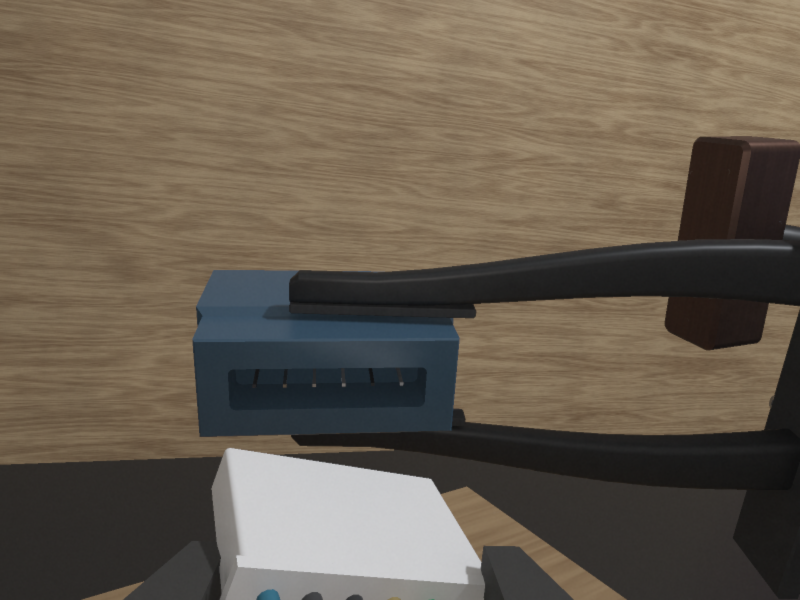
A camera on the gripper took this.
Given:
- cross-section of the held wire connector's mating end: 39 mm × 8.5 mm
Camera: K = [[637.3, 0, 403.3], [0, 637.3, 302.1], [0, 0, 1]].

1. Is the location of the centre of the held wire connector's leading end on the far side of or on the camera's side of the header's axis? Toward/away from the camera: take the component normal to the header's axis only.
far side
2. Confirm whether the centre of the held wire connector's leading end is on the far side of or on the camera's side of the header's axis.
far side
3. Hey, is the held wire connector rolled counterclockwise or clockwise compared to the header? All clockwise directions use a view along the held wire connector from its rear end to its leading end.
clockwise
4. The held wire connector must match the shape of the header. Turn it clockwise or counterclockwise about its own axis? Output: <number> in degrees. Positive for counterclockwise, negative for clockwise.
19.8
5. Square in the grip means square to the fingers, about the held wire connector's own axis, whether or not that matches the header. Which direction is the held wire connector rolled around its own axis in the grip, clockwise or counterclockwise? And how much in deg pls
19.4° clockwise
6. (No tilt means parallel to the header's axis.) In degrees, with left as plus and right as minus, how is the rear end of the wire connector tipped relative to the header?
-11.8°
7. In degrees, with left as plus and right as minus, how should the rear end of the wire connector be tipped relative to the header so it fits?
+11.8°
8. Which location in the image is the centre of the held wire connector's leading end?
(328, 484)
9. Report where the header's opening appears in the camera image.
(329, 388)
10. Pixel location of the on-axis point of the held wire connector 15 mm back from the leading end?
(350, 542)
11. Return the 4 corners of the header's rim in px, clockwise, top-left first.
(227, 369), (427, 367), (424, 406), (229, 410)
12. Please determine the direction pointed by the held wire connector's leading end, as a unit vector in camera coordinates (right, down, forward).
[-0.32, -0.35, 0.88]
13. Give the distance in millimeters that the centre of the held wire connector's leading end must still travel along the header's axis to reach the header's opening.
21.9 mm
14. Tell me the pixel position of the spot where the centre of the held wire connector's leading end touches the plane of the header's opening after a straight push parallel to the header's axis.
(327, 417)
